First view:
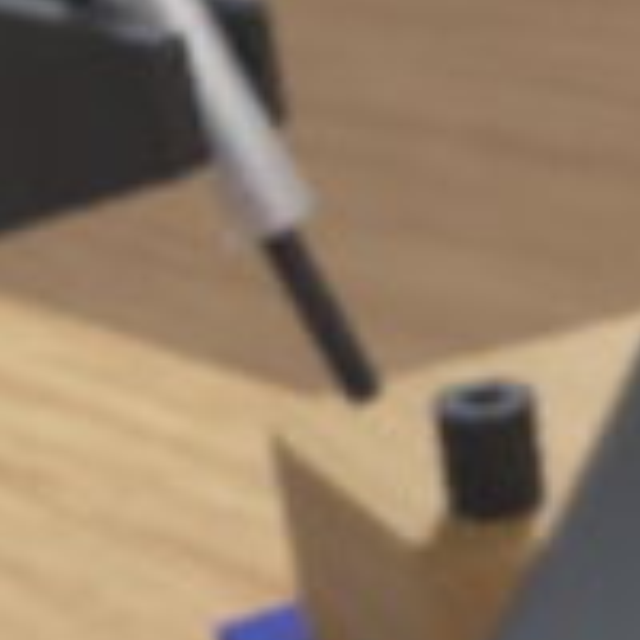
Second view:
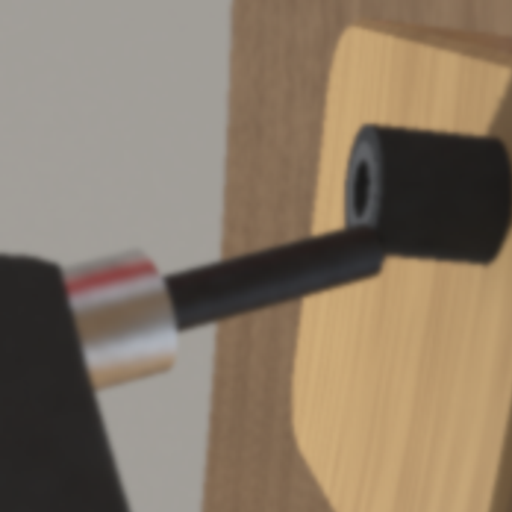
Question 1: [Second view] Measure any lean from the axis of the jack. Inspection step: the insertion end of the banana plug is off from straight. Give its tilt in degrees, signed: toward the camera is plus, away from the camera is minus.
-14°

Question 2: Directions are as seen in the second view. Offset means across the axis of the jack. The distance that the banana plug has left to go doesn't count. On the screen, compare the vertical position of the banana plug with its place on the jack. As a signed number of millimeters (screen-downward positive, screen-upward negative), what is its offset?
+4 mm

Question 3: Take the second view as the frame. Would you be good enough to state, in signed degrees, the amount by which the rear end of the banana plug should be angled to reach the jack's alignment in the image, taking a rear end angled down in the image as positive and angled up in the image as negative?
-17°

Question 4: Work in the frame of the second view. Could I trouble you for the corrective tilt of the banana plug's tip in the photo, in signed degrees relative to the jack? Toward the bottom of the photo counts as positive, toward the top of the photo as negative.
+17°

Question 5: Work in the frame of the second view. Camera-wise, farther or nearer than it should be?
Nearer

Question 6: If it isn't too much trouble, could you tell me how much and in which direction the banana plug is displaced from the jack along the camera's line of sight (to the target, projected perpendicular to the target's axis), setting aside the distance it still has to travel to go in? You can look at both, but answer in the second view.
10 mm toward the camera
